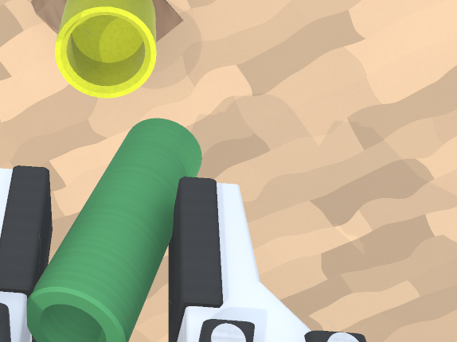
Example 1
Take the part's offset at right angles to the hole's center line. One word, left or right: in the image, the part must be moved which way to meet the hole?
left

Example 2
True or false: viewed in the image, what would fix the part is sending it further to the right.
False

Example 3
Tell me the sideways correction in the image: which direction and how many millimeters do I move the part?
Left, 13 mm

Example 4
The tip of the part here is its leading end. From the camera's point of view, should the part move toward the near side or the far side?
Toward the near side.

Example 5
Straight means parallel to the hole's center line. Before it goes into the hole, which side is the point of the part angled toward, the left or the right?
It's angled toward the right.
